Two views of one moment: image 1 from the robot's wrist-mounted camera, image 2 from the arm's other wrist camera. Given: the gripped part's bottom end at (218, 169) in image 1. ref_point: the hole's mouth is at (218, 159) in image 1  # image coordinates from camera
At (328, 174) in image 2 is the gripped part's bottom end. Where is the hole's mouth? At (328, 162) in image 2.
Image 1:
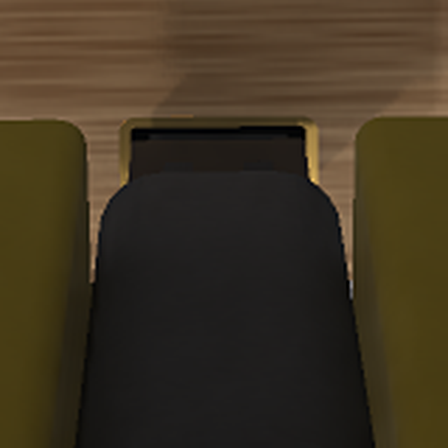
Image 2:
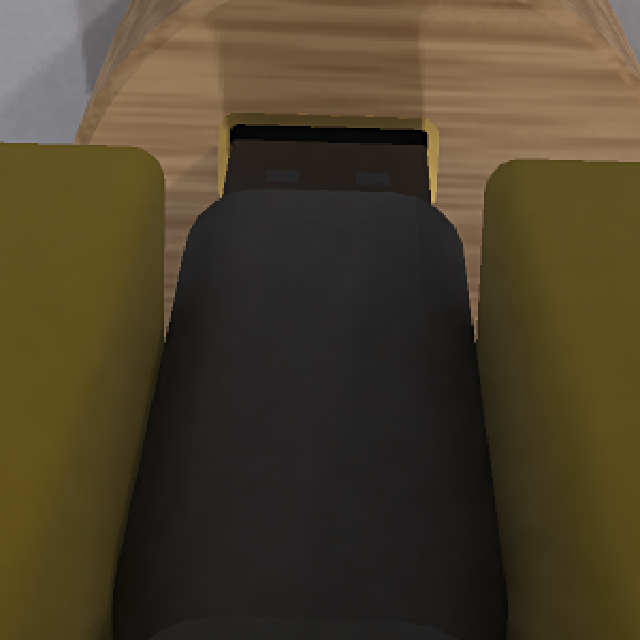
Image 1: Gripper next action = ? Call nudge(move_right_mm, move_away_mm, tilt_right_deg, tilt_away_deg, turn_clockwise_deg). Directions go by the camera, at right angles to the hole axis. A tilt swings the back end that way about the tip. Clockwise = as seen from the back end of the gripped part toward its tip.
nudge(0.0, 0.0, 0, 0, 0)
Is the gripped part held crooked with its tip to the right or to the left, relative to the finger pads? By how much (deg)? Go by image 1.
left, 0.3°
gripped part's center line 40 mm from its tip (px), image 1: (224, 428)
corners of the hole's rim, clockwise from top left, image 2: (230, 123), (428, 129), (424, 200), (229, 194)
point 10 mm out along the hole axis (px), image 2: (326, 229)
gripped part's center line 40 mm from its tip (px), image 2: (312, 556)
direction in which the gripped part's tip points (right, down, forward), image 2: [-0.02, -0.35, 0.94]
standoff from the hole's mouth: 2.0 mm
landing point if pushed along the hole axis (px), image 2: (328, 162)
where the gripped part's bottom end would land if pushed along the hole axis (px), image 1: (218, 159)
